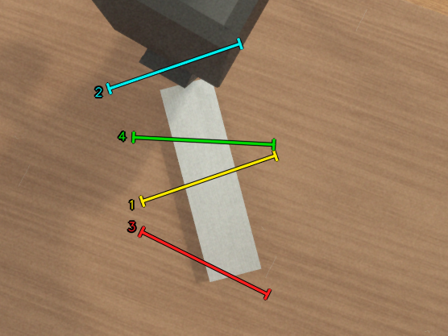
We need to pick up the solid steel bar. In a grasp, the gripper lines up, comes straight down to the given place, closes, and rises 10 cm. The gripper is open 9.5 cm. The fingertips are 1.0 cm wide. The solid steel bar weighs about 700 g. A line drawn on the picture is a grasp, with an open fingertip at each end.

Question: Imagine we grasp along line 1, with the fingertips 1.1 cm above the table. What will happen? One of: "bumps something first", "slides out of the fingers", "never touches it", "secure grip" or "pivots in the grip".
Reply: secure grip
